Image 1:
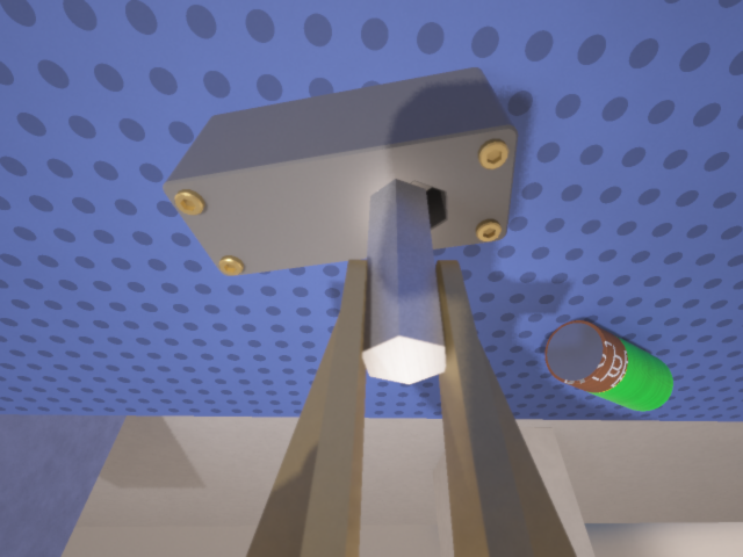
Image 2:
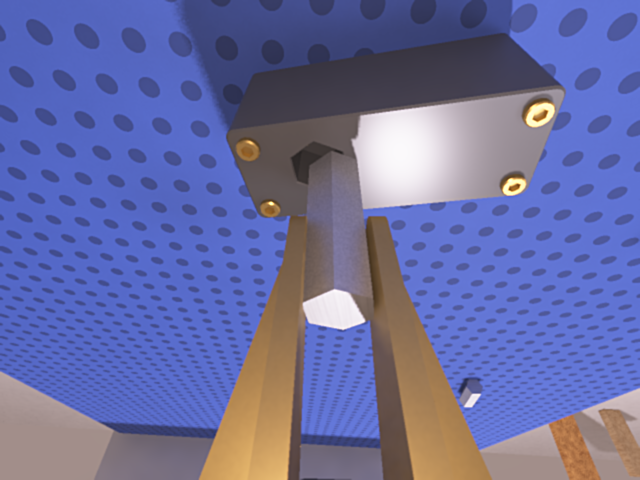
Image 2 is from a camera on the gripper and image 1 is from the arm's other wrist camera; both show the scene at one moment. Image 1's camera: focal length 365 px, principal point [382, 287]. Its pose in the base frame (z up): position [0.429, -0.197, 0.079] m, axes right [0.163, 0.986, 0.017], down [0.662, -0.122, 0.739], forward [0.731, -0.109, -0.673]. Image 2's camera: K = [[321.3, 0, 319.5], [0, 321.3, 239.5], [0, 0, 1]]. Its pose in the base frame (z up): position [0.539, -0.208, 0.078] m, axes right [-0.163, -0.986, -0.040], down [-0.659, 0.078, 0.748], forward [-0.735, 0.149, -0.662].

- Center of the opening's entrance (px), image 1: [417, 210]
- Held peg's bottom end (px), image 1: [399, 205]
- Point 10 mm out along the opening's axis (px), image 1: [421, 235]
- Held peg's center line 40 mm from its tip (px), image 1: [404, 340]
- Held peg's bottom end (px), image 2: [334, 174]
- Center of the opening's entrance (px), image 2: [318, 167]
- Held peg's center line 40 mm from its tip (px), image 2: [338, 292]
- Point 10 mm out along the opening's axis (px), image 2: [317, 190]
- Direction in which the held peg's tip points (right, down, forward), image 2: [0.01, -0.74, 0.67]
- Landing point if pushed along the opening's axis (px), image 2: [334, 173]
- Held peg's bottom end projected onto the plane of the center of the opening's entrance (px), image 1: [399, 204]
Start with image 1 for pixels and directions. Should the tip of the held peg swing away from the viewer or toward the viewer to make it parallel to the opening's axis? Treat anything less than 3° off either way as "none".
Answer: none
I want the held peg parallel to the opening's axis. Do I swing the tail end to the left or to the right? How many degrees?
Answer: Right, 2°
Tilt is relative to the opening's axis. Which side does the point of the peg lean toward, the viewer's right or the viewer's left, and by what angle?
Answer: The viewer's right, 2°
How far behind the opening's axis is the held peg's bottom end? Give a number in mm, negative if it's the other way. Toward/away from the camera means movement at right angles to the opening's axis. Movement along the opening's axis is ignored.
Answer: -2.4
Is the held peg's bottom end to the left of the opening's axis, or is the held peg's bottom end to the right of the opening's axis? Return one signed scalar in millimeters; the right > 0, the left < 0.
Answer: -4.4
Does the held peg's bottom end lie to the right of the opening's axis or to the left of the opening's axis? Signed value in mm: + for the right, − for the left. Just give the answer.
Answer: -4.4
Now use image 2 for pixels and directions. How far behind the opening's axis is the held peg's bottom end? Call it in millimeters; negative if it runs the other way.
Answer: 1.6
